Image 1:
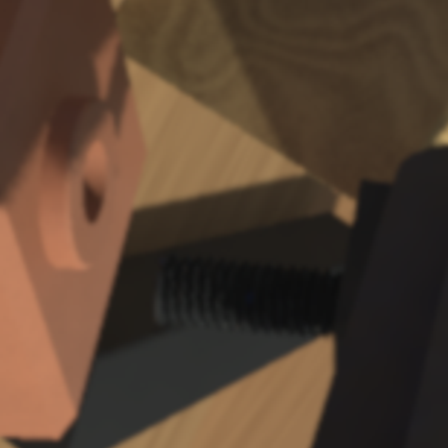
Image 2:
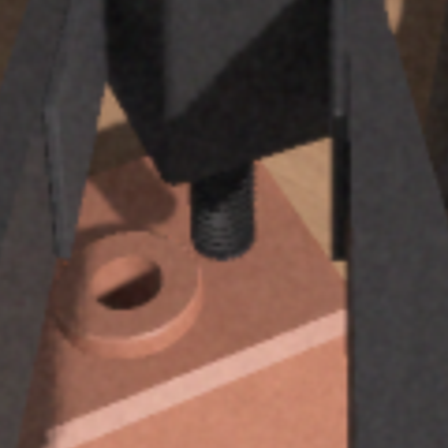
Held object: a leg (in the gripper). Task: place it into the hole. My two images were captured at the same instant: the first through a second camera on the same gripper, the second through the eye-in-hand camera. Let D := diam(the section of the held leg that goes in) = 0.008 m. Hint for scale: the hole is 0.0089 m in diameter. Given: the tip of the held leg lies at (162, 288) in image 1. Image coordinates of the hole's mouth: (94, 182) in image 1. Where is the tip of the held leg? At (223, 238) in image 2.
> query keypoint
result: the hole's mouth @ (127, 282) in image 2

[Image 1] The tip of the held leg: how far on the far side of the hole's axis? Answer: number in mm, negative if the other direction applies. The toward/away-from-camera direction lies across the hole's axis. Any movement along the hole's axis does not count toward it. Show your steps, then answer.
Image 1: tip at (162, 288), hole at (94, 182)
Image 2: tip at (223, 238), hole at (127, 282)
Let g be the gap along the axis, d the offset away from image 1's camera, and s the offset downward in image 1
s ≈ 10.9 mm
In image 1 it looks 7.9 mm out along the axis: 0.96 g + 0.27 d - 0.01 s = 7.9
In image 2 it looks 12.0 mm across the axis (right is positive): 0.64 d + 0.77 s = 12.0
Solving: g = 6.8 mm, d = 5.6 mm
=> 5.6

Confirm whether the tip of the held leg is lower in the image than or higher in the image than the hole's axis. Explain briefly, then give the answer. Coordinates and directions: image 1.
Tip at (162, 288), hole at (94, 182)
Gap along the axis ≈ 6.7 mm
Pushed straight in, it lands at (101, 285)
Its miss has a component of 102.7 px toward the bottom of the picture
Scale that way ≈ 9.4 px/mm
Offset = 102.7 / 9.4 = 10.9 mm
=> lower
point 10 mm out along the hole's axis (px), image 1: (188, 186)
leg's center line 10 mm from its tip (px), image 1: (253, 296)
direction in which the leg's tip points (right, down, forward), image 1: [-0.99, -0.10, -0.02]
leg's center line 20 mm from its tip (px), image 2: (219, 108)
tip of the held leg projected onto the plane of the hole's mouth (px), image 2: (227, 279)
